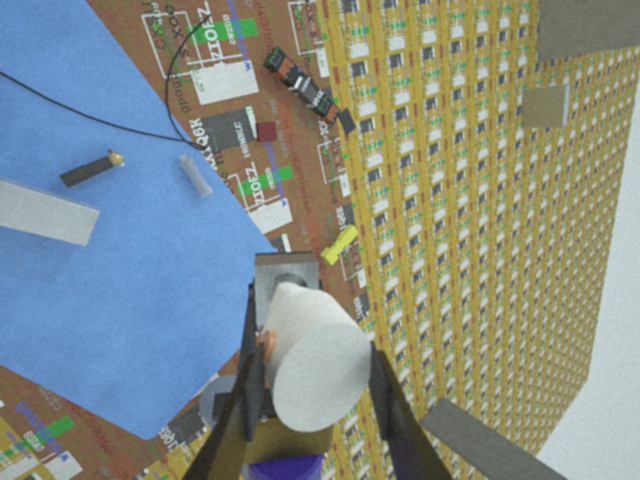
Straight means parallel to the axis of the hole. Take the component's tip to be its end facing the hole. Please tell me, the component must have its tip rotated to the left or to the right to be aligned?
To the right.
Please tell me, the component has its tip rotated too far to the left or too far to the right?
Too far to the left.
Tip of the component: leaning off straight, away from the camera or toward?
Toward
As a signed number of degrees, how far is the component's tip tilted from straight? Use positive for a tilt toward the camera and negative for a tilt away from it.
+3°
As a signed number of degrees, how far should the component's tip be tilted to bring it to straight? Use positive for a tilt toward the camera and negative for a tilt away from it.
-3°
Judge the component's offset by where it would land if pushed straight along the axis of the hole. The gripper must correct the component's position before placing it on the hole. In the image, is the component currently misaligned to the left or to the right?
To the left
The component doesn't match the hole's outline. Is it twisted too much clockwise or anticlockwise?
clockwise
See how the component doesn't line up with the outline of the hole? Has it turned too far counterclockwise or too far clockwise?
clockwise
